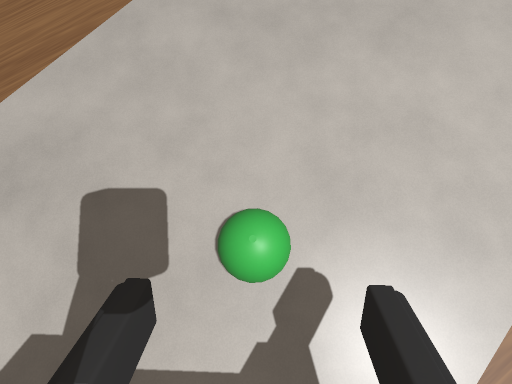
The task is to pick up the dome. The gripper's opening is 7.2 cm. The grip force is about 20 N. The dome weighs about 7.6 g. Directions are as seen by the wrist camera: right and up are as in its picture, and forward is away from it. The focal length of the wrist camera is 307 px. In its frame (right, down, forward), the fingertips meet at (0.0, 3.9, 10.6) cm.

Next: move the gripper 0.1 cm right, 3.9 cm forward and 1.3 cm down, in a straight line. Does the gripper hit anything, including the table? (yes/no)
yes

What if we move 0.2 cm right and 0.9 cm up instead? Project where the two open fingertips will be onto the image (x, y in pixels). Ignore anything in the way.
(160, 275) and (369, 281)
